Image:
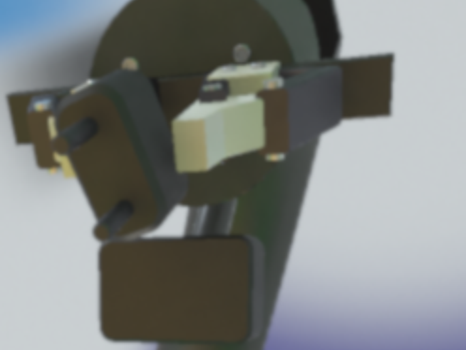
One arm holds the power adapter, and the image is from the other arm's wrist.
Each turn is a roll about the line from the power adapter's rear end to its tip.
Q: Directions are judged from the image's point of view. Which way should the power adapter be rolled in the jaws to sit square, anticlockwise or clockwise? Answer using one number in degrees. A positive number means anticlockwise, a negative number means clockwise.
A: -17

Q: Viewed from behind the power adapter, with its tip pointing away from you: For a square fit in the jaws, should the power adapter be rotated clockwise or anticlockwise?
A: Anticlockwise

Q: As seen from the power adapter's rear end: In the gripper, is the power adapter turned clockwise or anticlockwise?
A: Clockwise

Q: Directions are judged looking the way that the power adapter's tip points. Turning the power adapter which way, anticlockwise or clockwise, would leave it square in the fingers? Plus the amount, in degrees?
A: 17 deg anticlockwise

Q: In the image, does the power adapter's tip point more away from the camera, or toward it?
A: Toward
